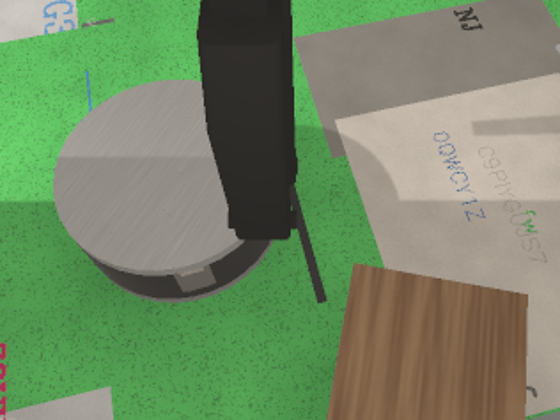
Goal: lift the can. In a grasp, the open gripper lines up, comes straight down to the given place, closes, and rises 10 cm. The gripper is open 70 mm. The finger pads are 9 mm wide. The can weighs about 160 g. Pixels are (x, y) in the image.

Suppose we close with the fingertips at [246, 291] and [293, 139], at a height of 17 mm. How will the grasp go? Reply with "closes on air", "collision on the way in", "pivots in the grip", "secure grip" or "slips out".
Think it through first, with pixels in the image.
Way in: clear.
The fingers overlap it by 18 mm from their tips.
They meet a corner or a slope.
That's too steep for friction to hold.
Answer: slips out
